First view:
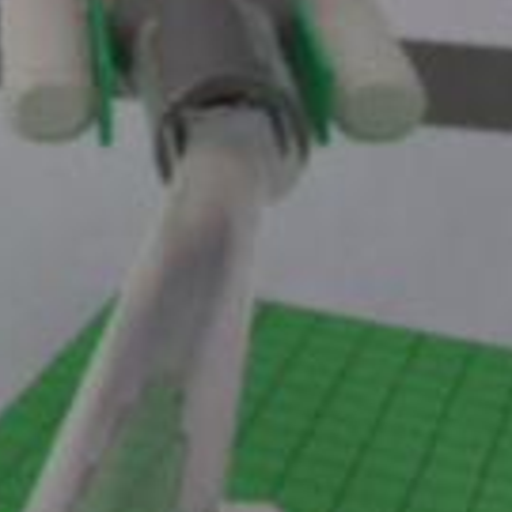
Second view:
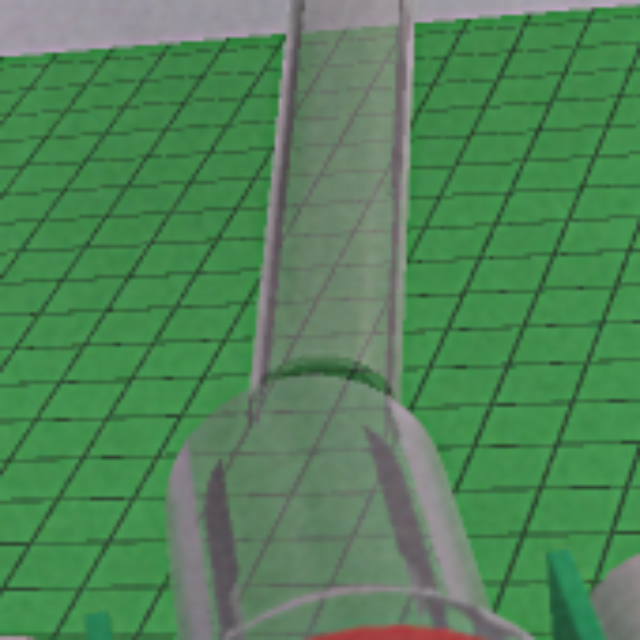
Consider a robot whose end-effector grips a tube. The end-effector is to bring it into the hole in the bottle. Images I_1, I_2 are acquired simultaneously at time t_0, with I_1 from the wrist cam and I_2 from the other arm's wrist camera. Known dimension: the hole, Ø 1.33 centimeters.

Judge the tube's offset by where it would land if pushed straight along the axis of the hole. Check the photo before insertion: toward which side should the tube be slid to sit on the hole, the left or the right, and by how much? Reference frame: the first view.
The right, 2.0 mm
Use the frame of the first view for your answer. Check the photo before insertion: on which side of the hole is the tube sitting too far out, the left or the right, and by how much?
The left, 2.0 mm
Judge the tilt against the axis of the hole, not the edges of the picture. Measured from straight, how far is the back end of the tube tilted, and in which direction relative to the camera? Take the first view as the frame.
16°, toward the camera
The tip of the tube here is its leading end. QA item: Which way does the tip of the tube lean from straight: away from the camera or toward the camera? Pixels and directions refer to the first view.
The tip leans 16° away from the camera.
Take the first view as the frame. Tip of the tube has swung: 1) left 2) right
2
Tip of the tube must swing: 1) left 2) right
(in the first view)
1
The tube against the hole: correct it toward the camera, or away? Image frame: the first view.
away
